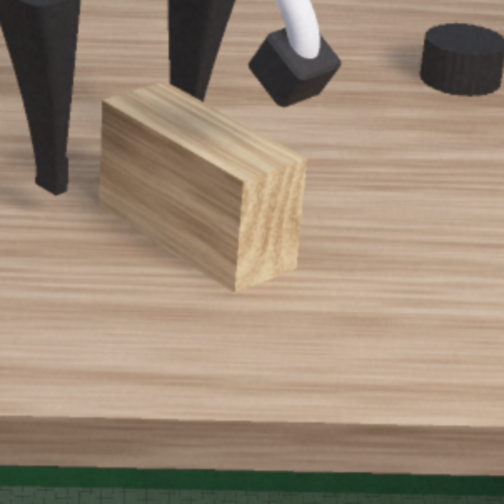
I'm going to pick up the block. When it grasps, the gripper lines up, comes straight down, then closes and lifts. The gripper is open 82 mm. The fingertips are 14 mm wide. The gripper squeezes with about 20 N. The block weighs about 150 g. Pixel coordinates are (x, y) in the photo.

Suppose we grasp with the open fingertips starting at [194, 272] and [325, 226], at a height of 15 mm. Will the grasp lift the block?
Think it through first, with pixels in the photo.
Way in: clear.
The fingers overlap it by 45 mm from their tips.
Width at the pads: 40 mm
Once gripped, the pads press on it head-on.
Weight: about 150 g
Center of mass: [198, 183], 50 mm horizontally from the middle of where it's gripped
The pads can hold that.
Answer: Yes.
